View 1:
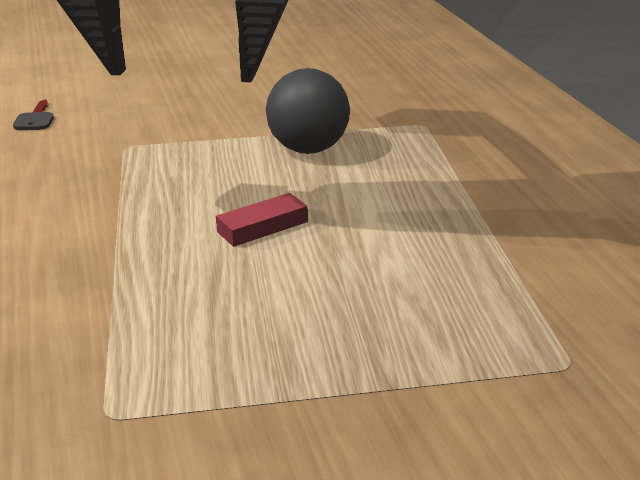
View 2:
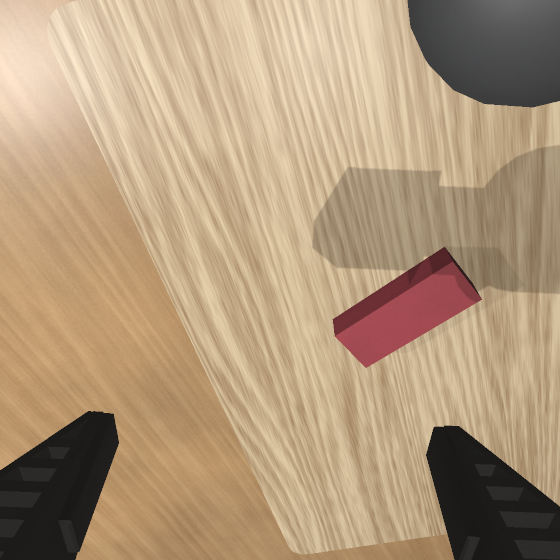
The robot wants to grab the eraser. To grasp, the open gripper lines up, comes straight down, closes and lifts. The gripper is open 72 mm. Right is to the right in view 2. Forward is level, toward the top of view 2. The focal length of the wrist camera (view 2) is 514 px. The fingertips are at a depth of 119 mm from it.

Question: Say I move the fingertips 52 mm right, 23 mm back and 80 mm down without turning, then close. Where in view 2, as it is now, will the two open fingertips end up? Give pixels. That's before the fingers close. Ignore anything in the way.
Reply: [323, 311] and [509, 319]

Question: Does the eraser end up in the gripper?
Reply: Yes.

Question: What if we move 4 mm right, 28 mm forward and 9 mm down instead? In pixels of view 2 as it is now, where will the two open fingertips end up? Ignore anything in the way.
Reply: [128, 305] and [459, 318]

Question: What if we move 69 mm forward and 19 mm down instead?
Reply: [86, 100] and [461, 116]
